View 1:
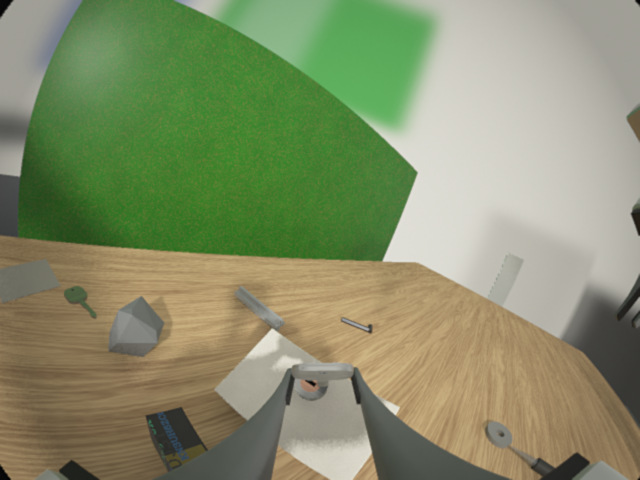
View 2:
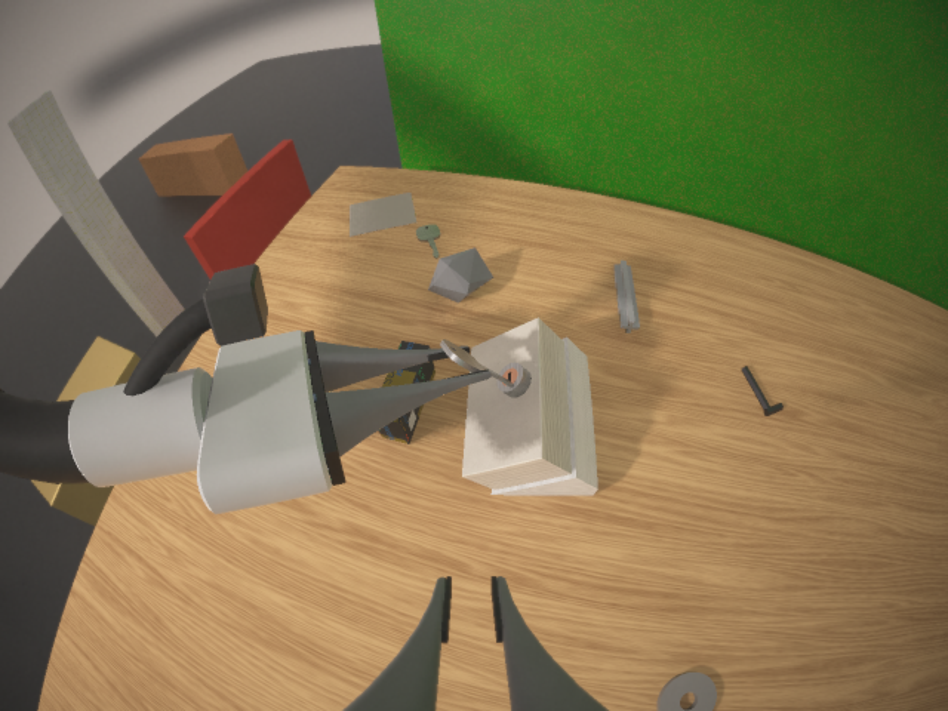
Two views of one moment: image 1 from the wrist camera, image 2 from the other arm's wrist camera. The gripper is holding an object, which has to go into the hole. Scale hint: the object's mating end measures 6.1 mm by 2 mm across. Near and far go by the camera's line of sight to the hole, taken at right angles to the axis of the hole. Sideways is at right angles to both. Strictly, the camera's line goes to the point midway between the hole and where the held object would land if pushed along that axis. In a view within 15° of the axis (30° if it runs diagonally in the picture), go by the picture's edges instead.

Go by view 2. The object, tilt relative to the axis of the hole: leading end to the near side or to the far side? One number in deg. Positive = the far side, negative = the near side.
-1.1
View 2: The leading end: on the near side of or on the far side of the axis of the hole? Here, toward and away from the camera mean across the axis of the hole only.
near side
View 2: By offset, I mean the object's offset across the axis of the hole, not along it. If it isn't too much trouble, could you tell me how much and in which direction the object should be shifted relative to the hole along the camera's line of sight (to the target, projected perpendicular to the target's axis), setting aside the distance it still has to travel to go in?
6.8 mm away from the camera
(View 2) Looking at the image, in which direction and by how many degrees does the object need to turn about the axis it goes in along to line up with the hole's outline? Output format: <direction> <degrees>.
clockwise 35.8
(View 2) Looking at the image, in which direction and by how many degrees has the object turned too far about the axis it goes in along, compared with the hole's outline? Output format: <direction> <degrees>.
counterclockwise 35.8
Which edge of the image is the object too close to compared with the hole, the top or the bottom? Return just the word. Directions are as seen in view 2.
bottom
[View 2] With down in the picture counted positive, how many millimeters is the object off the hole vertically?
3.1 mm
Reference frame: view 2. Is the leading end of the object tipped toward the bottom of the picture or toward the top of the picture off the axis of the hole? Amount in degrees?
up, 4.4 deg
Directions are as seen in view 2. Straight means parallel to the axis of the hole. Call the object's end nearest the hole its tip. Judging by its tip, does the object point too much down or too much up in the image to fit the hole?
up
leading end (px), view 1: (323,385)
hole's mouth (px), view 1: (310,382)
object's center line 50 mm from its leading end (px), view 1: (322,369)
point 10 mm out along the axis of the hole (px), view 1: (309,378)
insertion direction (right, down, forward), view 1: [0.00, 0.72, 0.70]
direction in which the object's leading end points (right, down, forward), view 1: [0.00, 0.66, 0.75]
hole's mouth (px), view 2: (509,377)
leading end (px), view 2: (512,385)
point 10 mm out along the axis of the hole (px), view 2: (499,369)
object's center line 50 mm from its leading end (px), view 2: (452,351)
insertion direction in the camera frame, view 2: [0.65, 0.46, 0.60]
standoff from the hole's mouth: 0.0002 m
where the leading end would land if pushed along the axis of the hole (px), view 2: (512,385)
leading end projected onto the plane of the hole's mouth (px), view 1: (323,385)
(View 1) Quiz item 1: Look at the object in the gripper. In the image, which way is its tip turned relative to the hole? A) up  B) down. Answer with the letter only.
A
